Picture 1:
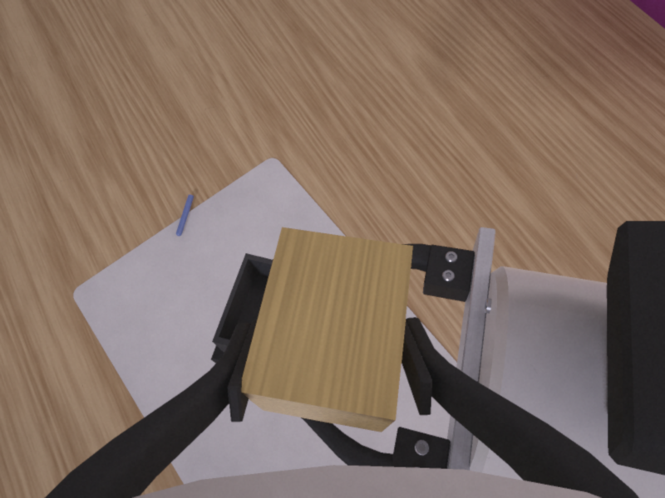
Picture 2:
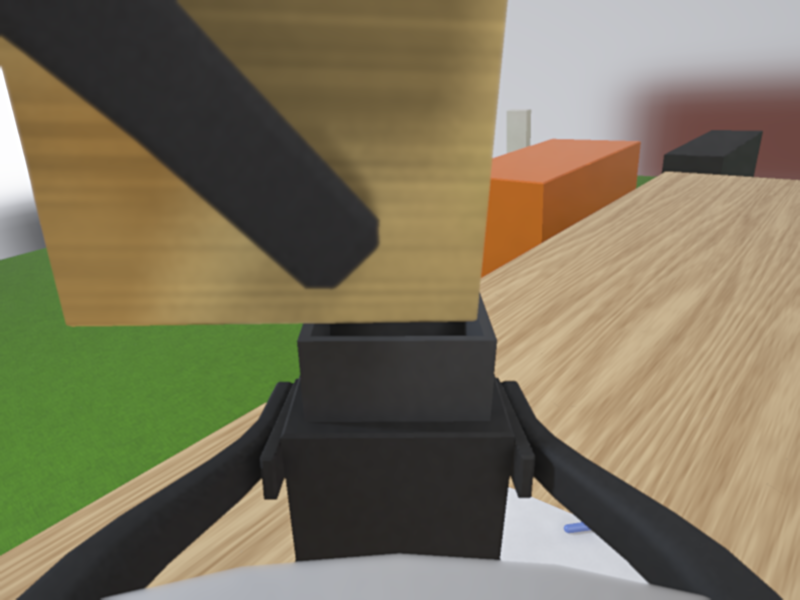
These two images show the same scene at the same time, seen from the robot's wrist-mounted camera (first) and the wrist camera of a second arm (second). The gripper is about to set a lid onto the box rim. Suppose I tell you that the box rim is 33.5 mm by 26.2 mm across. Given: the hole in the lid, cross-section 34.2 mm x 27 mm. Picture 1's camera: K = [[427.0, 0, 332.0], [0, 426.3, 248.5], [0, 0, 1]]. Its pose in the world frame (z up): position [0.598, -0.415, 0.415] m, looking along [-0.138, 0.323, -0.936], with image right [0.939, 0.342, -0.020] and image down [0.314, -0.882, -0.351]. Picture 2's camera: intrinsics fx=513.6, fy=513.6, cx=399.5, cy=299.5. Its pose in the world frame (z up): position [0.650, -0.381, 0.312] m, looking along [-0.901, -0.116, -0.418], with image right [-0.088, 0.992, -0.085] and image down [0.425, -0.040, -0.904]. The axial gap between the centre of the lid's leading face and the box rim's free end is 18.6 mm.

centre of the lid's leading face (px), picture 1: (334, 349)
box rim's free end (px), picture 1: (265, 304)
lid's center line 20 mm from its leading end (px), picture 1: (333, 328)
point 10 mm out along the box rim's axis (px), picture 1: (261, 294)
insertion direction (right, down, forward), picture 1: [0.00, 0.43, 0.91]
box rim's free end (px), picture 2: (397, 306)
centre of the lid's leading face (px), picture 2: (295, 268)
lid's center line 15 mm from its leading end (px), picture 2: (288, 144)
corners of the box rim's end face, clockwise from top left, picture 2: (318, 280), (475, 279), (497, 340), (296, 341)
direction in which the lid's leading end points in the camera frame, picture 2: [-0.03, 0.92, 0.40]
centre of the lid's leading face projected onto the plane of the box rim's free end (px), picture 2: (306, 392)
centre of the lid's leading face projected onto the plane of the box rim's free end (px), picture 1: (333, 361)
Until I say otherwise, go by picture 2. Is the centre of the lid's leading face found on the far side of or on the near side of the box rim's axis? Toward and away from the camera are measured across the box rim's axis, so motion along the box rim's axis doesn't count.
near side
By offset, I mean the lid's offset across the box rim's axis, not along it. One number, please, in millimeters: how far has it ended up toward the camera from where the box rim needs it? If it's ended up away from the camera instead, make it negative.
+26.4 mm
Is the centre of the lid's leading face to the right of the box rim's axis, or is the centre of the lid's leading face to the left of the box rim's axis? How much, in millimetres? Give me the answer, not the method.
15.1 mm left
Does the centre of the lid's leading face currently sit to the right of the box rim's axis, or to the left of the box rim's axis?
left
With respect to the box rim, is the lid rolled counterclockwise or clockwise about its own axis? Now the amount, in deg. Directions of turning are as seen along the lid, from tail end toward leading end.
4.7 degrees counterclockwise
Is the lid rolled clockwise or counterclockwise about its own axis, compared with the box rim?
counterclockwise
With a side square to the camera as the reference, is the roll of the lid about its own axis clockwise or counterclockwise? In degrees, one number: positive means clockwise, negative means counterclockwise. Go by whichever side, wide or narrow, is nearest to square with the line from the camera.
6.5
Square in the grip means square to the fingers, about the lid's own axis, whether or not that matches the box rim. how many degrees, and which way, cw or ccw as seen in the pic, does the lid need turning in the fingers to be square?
11.7° ccw
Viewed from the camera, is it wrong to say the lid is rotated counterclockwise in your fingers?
Yes
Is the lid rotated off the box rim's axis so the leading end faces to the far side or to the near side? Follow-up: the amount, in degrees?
1.4 degrees to the near side
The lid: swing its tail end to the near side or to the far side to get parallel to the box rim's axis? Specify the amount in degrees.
1.4 degrees to the near side
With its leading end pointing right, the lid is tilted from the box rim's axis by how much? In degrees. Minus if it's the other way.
-1.8
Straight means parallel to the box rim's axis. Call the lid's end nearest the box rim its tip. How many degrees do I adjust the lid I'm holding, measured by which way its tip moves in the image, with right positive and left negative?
1.8°
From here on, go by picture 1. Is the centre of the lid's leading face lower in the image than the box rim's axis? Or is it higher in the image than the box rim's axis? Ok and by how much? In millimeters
19.3 mm lower
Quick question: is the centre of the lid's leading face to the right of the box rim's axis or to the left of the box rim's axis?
right
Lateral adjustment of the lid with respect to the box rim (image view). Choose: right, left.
Left
